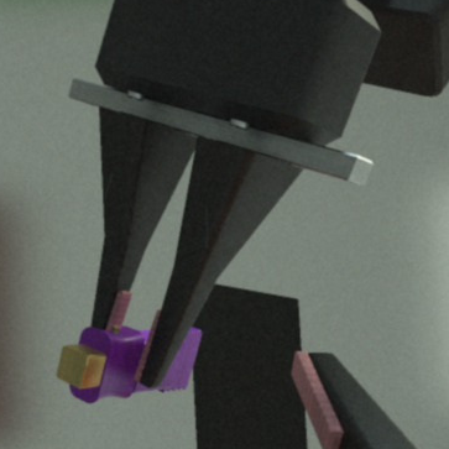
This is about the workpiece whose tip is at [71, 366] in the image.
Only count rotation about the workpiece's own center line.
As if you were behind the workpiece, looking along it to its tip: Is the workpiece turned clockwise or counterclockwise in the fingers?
clockwise
